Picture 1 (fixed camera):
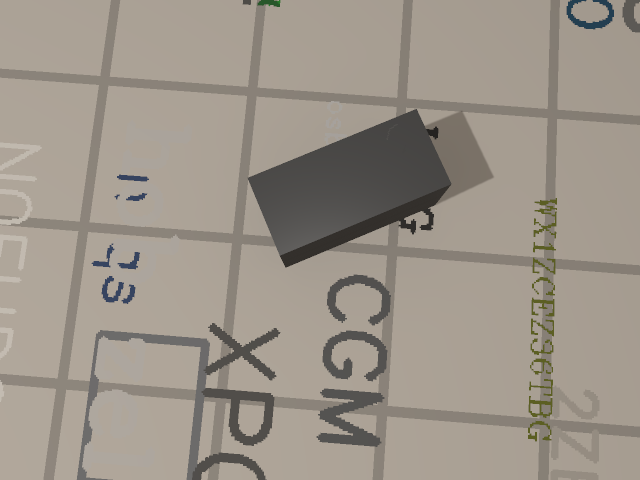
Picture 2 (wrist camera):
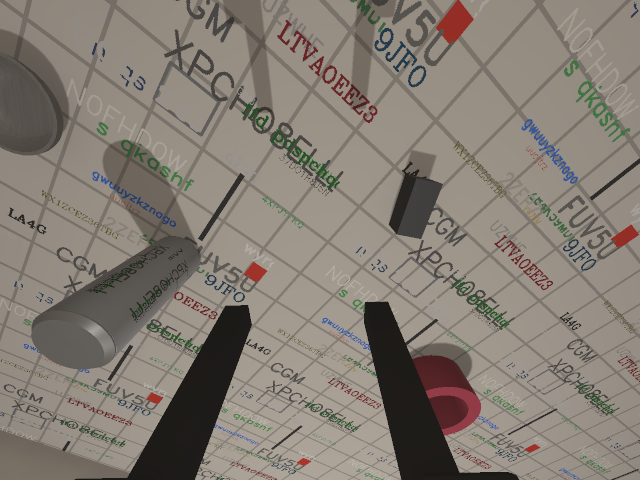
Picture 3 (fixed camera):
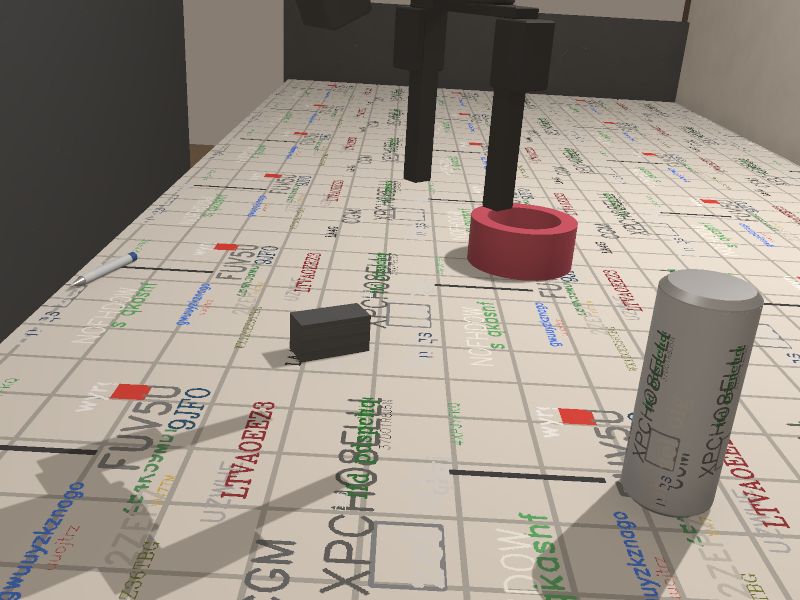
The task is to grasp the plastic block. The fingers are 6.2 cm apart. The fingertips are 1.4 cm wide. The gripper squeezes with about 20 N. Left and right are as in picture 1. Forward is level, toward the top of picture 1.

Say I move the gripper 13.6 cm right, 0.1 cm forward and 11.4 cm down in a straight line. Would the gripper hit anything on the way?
No
